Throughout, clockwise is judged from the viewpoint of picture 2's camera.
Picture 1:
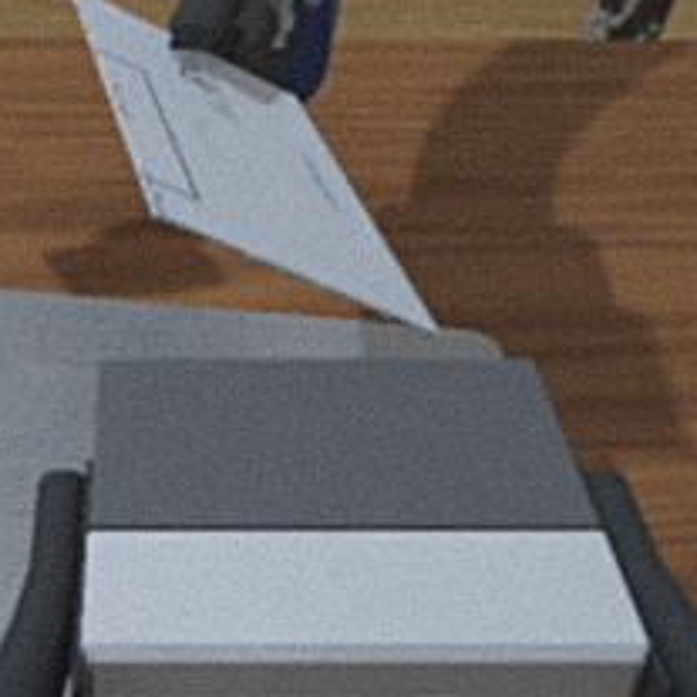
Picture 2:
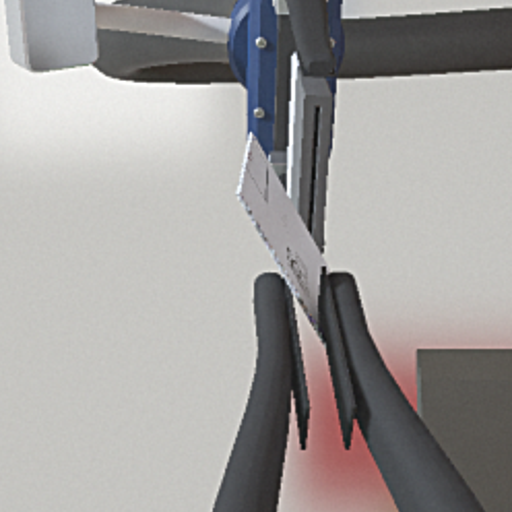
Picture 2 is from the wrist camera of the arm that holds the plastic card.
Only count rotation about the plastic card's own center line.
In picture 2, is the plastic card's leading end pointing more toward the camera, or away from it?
Away
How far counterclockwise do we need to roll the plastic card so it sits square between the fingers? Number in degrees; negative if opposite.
-29.7
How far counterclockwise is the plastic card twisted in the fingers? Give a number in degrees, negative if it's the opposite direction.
29.7
